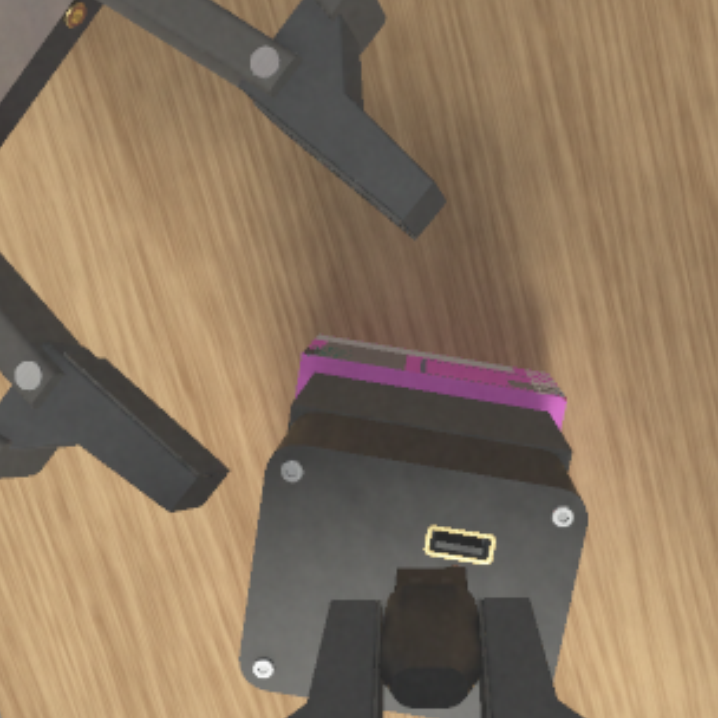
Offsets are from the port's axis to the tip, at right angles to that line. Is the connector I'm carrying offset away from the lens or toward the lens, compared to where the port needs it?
It's offset toward the lens.

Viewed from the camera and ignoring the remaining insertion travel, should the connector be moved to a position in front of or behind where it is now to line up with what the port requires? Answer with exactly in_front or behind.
behind

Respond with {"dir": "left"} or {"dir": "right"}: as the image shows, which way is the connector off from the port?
{"dir": "left"}

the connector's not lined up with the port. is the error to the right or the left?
to the left

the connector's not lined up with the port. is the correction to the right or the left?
to the right

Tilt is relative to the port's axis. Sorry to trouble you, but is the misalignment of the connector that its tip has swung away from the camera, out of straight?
No

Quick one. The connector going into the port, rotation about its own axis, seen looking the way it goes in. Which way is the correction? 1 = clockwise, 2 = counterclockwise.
1
